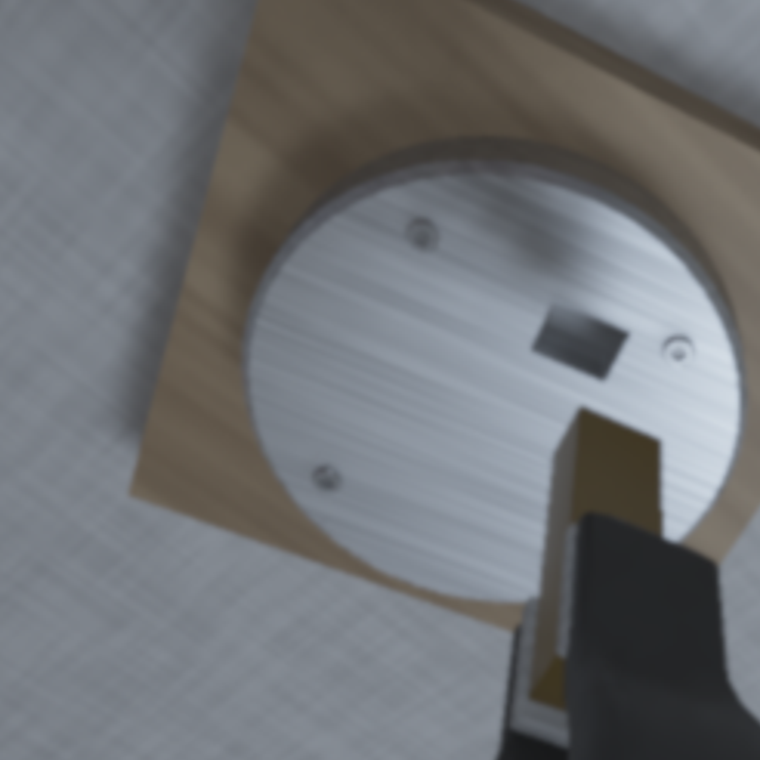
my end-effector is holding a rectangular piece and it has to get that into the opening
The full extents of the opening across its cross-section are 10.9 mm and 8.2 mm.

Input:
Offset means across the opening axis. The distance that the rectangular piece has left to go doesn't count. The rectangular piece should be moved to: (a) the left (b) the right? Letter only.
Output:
a

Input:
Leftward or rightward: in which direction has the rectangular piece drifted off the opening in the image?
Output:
Rightward

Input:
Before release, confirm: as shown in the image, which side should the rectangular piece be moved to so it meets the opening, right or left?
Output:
Left

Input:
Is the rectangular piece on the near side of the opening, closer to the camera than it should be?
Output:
No

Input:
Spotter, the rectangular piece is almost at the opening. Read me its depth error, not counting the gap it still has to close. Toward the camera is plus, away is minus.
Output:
-2 mm
